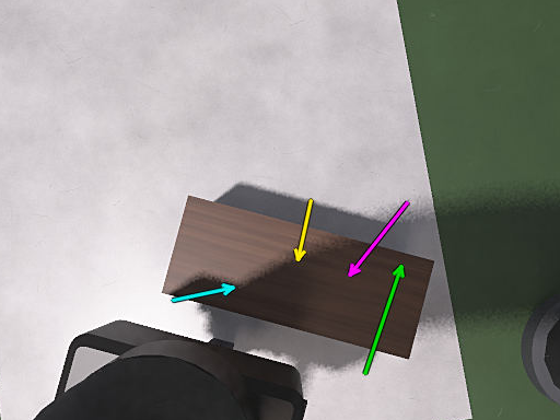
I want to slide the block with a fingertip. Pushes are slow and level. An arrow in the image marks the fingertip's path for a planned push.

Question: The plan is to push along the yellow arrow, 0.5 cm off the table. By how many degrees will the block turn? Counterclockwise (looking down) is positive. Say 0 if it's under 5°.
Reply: 0
